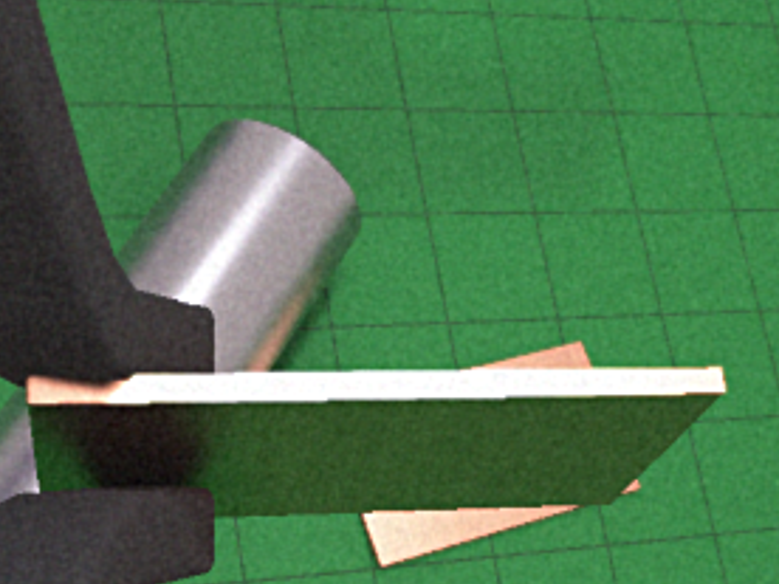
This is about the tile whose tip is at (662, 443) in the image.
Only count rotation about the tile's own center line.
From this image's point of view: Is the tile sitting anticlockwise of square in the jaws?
yes
